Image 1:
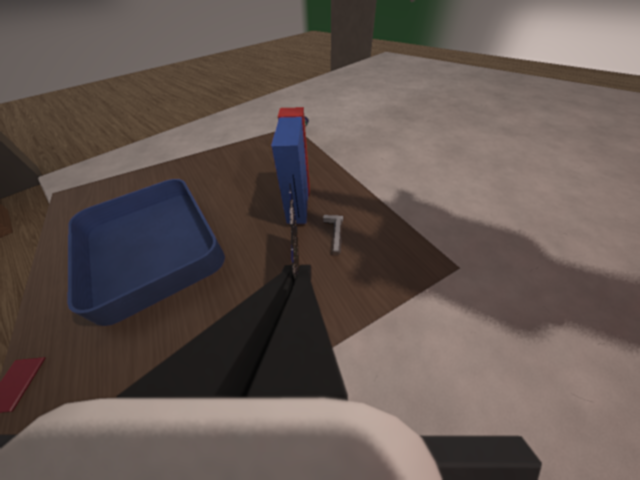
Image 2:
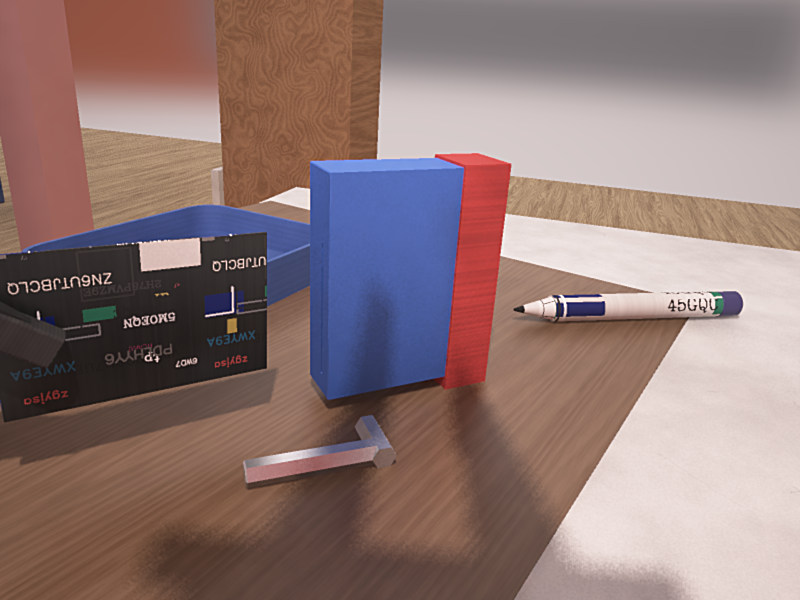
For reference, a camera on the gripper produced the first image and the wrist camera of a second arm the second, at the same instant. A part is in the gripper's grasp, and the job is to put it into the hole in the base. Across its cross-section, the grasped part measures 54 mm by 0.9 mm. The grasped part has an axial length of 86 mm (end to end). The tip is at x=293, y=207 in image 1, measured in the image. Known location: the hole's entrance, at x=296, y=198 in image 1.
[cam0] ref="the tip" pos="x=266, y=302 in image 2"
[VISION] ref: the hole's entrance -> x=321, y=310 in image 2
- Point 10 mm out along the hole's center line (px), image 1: x=295, y=204
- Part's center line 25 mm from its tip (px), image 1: x=294, y=227
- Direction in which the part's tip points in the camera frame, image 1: [-0.10, -0.73, 0.67]
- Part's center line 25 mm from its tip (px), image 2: x=198, y=313
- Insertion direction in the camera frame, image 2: [0.89, -0.12, 0.44]
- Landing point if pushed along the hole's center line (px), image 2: x=321, y=295
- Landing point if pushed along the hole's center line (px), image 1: x=295, y=193

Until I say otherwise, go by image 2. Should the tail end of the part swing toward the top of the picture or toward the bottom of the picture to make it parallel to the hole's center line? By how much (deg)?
1° up

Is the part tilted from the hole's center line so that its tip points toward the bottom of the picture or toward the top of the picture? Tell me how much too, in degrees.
1° up

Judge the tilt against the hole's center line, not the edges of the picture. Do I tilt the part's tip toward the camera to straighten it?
Yes.

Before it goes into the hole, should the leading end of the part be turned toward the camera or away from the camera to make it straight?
toward

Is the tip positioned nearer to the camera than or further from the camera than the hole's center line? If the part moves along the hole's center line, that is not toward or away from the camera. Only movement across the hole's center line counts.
Nearer

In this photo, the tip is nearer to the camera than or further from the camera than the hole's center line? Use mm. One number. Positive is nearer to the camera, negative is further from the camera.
2.3

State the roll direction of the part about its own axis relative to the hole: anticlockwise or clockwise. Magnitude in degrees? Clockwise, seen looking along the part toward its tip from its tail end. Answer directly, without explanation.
0°

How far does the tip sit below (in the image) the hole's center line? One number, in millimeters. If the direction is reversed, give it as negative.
-5.7
